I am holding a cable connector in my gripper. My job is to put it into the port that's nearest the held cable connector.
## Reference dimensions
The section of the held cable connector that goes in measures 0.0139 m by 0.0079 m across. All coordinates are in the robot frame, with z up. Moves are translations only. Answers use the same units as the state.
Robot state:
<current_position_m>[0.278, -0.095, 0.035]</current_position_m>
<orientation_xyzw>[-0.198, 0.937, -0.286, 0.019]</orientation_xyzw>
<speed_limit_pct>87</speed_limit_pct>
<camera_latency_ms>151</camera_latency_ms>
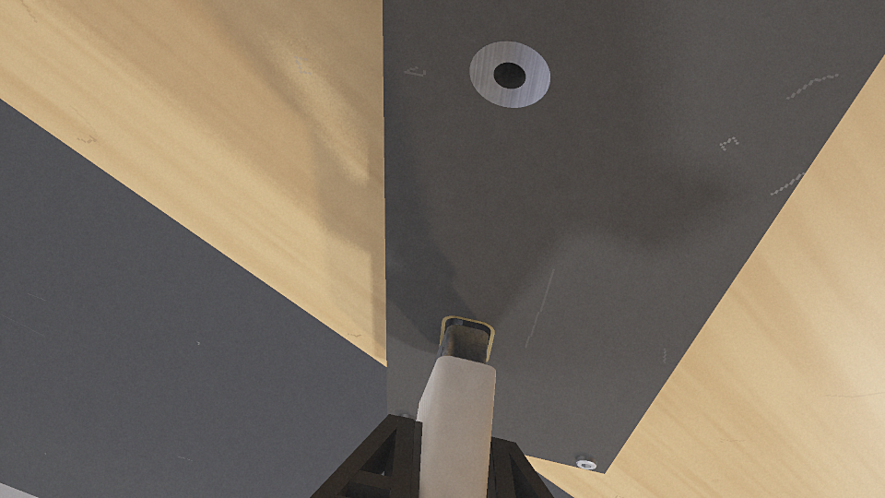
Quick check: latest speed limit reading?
87%
